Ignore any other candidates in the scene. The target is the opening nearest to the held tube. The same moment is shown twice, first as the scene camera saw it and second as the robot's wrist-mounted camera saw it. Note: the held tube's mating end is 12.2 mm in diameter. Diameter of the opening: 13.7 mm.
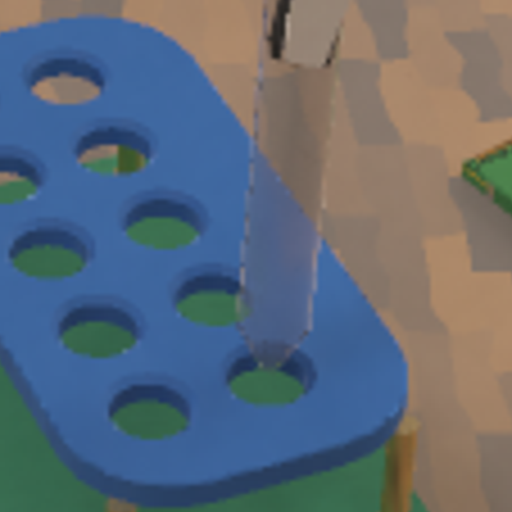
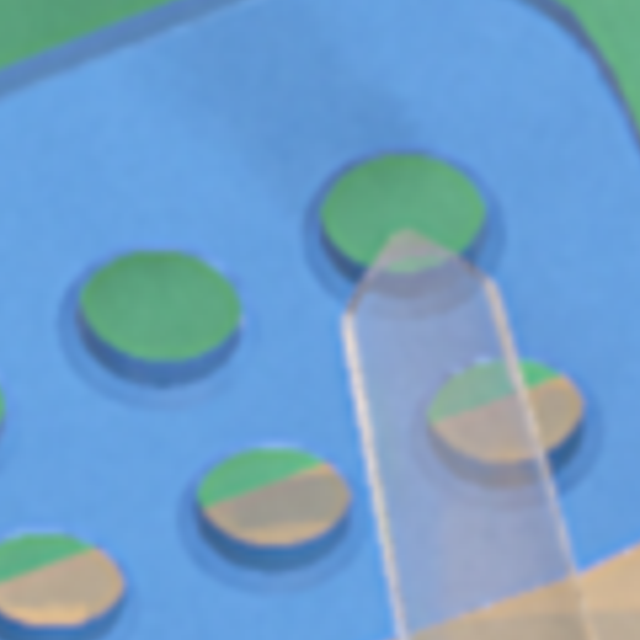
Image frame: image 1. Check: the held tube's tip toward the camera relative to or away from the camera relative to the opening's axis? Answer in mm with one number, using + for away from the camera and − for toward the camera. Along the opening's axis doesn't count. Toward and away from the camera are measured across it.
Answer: -0.2
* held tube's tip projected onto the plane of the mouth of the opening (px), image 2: (406, 235)

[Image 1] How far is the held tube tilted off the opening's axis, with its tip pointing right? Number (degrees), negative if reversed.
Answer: -1
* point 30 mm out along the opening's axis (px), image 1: (278, 236)
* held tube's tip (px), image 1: (269, 366)
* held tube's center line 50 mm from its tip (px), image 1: (289, 154)
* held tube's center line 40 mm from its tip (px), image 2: (478, 561)

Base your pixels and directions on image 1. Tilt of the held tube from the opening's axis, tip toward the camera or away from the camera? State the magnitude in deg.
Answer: away, 6°
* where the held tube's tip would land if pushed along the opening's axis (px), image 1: (268, 374)
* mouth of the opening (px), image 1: (268, 373)
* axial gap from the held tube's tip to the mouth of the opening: 1.6 mm
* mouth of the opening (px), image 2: (404, 236)
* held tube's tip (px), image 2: (406, 246)
